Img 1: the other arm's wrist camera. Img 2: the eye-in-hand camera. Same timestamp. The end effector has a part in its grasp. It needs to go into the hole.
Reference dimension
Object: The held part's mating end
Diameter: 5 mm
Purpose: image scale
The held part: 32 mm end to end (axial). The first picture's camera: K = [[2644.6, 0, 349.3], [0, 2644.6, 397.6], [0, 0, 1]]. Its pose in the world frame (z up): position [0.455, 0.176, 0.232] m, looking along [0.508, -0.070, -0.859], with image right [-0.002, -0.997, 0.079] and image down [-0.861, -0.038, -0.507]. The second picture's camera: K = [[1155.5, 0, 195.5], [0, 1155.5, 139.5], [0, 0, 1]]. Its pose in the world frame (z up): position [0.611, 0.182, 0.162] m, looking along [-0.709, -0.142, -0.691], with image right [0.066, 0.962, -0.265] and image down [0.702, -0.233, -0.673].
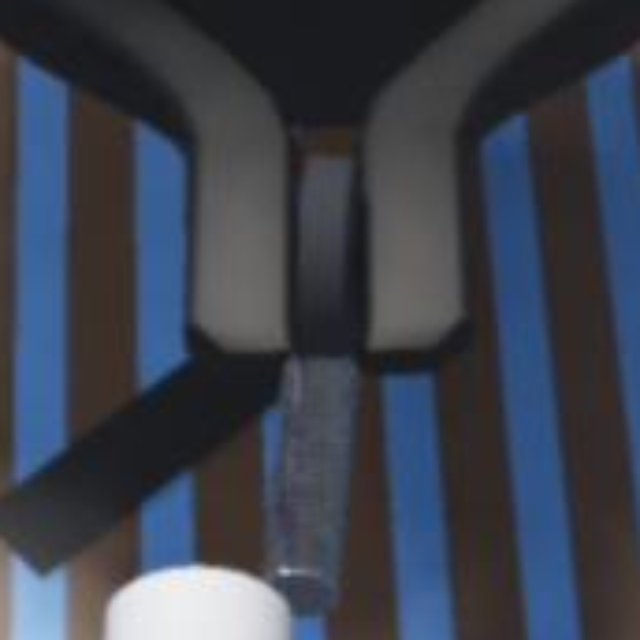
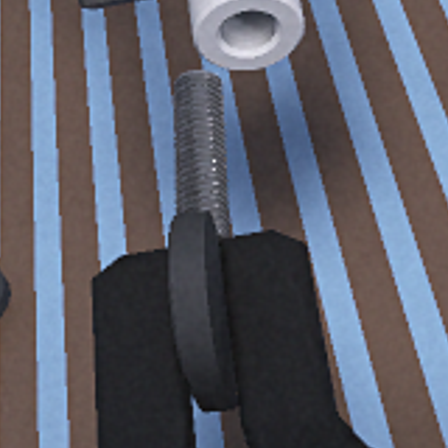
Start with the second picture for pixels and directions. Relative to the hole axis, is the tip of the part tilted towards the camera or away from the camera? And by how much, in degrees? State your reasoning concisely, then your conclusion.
Tip at [198, 84]
30 mm back along its center line: [207, 369]
If it were straight, that would be at [231, 353]
The difference has a component of 15.4 px away from the camera
At about 6.0 px/mm, that's 15.4 / 6.0 = 2.6 mm
Its tail end leans asin(2.6 / 30) = 5° that way, so its tip points towards the camera
So: towards, 5°

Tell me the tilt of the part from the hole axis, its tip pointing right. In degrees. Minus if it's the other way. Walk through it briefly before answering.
Tip at [198, 84]
30 mm back along its center line: [207, 369]
If it were straight, that would be at [231, 353]
The difference has a component of 27.6 px left
At about 12.1 px/mm, that's 27.6 / 12.1 = 2.3 mm
Its tail end leans asin(2.3 / 30) = 4° that way, so its tip points right
So: +4

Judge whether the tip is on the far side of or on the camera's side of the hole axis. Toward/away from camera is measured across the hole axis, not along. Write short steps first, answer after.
The second picture: tip at [198, 84], hole at [249, 34]
The first picture: tip at [298, 596], hole at [199, 614]
Let g be the gap along the axis, d the offset away from the second picture's camera, and s the offset to the right in the second picture
s ≈ -5.7 mm
In the second picture it looks 3.9 mm out along the axis: 0.71 g + 0.7 d + 0.02 s = 3.9
In the first picture it looks 1.2 mm out along the axis: 0.86 g - 0.51 d - 0.06 s = 1.2
Solving: g = 2.7 mm, d = 2.9 mm
So: far side

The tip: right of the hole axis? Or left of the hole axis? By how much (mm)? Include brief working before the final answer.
Tip at [198, 84], hole at [249, 34]
Gap along the axis ≈ 2.8 mm
Pushed straight in, it lands at [195, 63]
Its miss has a component of 57.3 px left
Scale that way ≈ 10.13 px/mm
Offset = 57.3 / 10.13 = 5.7 mm
So: left, 5.7 mm

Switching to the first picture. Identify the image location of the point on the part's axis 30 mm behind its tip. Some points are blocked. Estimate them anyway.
[335, 241]

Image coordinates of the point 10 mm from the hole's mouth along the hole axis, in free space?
[203, 474]

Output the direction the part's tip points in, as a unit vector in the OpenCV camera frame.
[-0.07, 0.76, -0.65]

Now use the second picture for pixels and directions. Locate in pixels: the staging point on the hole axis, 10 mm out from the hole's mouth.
[262, 110]

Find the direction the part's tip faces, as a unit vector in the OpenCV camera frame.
[-0.02, -0.82, 0.57]

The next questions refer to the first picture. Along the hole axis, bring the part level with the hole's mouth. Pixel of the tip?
[298, 635]
